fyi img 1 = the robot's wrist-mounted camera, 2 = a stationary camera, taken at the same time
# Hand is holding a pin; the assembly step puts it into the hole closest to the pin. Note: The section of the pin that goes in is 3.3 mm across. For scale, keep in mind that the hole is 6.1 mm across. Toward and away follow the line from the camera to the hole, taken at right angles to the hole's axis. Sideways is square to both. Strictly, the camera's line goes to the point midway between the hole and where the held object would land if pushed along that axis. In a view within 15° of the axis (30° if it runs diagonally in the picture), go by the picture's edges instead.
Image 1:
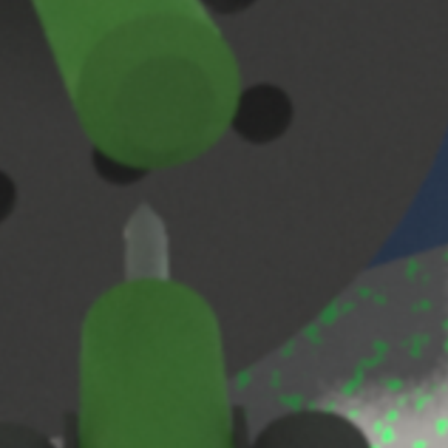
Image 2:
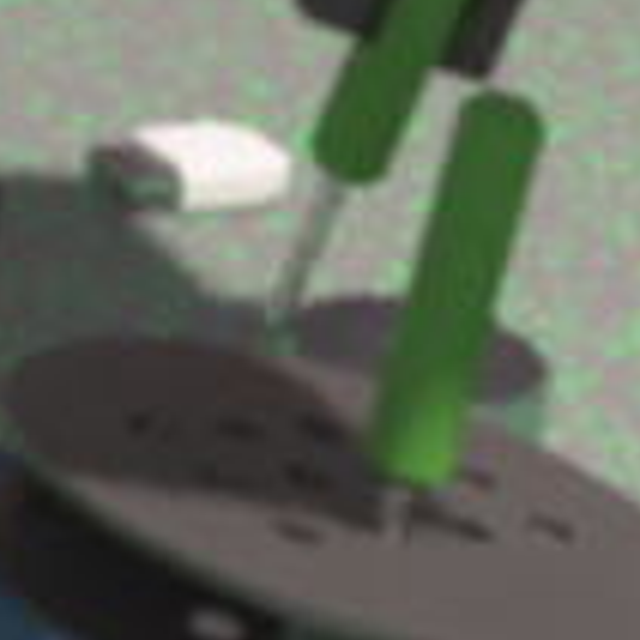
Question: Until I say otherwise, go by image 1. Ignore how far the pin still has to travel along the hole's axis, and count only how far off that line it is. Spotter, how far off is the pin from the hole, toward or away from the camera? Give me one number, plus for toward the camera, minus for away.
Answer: +0.8 mm
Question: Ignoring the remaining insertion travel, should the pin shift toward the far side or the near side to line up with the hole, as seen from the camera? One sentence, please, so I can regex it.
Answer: It should shift toward the far side.
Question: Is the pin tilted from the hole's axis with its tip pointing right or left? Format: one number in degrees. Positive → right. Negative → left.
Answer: 8.7
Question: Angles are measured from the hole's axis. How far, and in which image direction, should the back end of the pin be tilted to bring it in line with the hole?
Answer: 8.7° to the right
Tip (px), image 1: (143, 204)
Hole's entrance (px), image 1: (124, 155)
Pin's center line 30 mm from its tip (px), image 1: (153, 391)
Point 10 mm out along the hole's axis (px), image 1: (143, 200)
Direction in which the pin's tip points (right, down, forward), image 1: [0.02, -0.29, 0.96]
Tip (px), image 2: (269, 336)
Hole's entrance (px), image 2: (237, 428)
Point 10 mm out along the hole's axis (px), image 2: (259, 350)
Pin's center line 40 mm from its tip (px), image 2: (402, 31)
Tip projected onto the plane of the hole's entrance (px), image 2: (242, 431)
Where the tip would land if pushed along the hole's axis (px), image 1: (119, 149)
